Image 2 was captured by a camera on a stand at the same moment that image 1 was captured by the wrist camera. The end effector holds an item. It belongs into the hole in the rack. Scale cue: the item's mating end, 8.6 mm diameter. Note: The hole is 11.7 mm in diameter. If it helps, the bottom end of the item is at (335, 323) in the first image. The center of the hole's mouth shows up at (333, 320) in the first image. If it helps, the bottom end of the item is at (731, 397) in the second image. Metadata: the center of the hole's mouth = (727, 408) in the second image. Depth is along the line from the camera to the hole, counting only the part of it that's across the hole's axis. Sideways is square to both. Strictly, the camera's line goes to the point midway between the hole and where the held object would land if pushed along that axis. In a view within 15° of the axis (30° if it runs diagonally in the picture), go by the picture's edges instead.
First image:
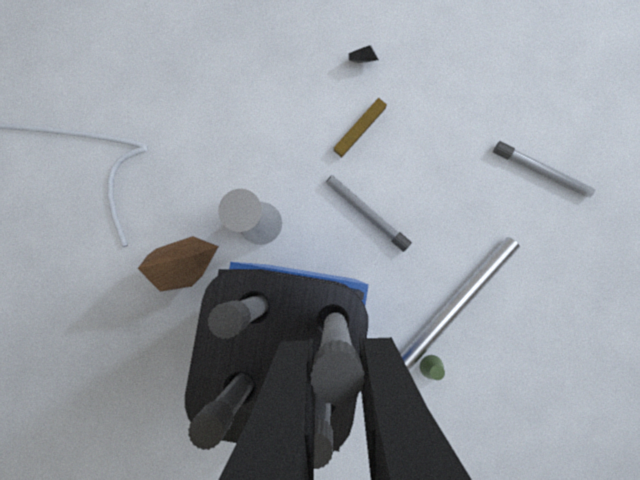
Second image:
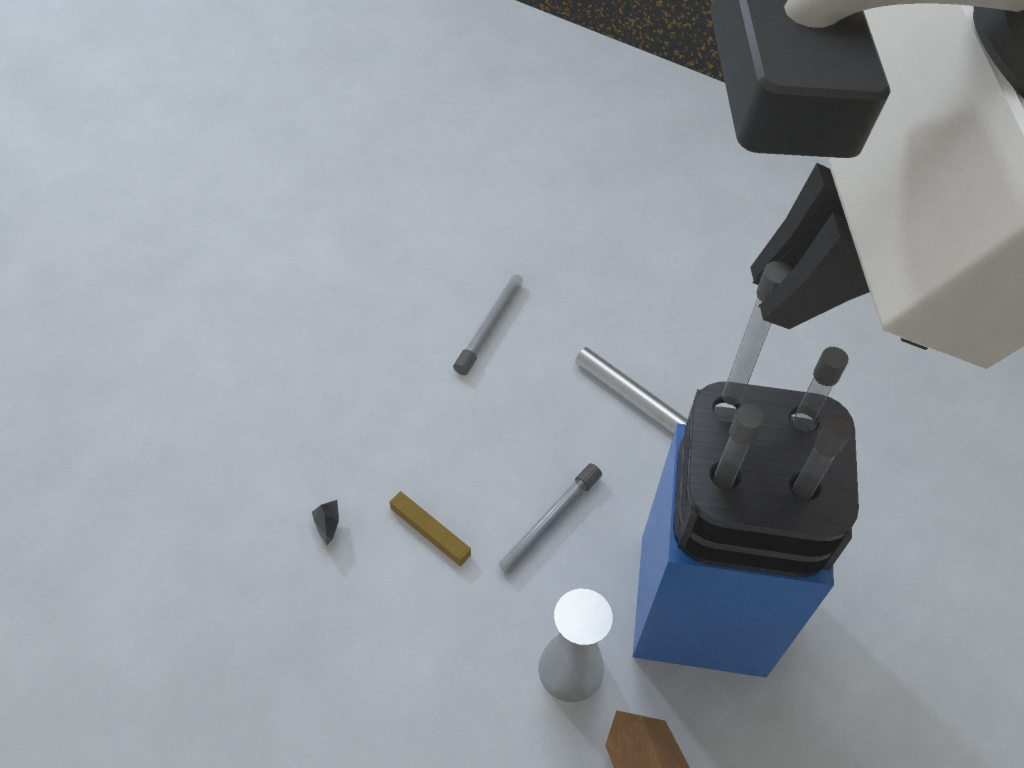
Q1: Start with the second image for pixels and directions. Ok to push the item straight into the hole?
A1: Yes. It's lined up and straight, so guide it straight in.
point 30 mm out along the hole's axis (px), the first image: (333, 331)
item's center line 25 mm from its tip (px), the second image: (744, 364)
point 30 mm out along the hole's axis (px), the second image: (742, 369)
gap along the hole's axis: 7.5 mm
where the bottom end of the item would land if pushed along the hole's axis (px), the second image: (728, 407)
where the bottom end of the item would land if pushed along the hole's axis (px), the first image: (335, 321)
